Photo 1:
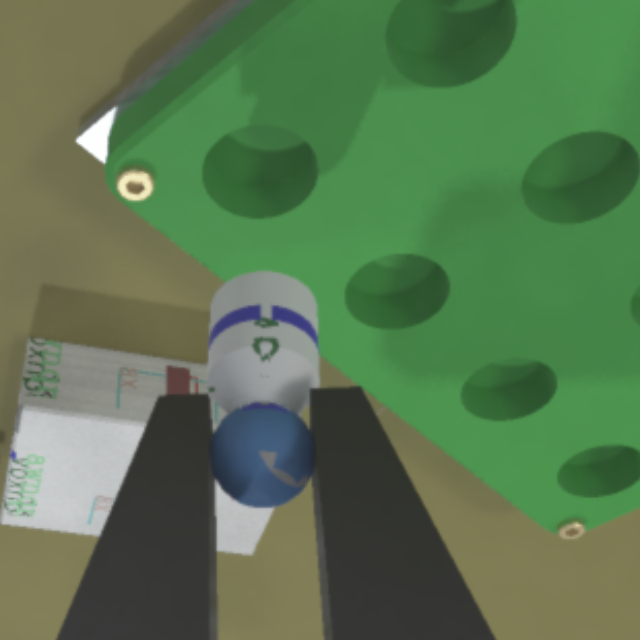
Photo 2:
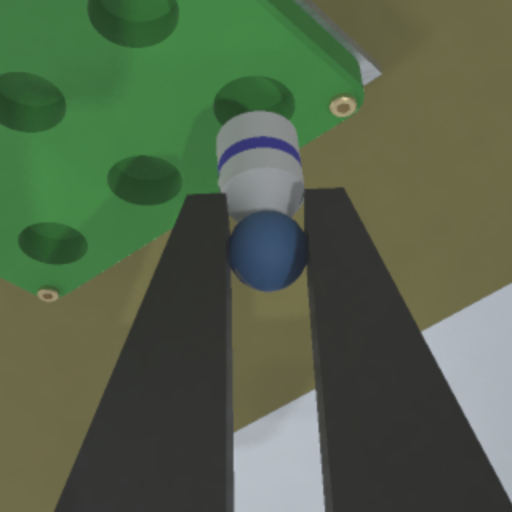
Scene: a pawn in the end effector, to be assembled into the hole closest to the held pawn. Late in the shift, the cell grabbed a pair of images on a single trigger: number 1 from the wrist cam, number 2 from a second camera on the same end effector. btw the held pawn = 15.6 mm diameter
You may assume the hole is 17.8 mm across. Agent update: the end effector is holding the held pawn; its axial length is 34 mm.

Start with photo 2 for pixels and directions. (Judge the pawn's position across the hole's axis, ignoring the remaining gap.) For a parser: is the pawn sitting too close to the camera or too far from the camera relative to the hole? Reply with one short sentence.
It is too close to the camera.

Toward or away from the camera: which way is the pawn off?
Toward the camera

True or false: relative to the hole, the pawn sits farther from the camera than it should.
False

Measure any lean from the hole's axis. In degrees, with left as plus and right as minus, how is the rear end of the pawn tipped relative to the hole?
-2°

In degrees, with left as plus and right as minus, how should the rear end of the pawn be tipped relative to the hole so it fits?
+2°

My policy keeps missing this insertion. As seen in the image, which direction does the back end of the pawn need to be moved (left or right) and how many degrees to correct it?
Left, 2 degrees
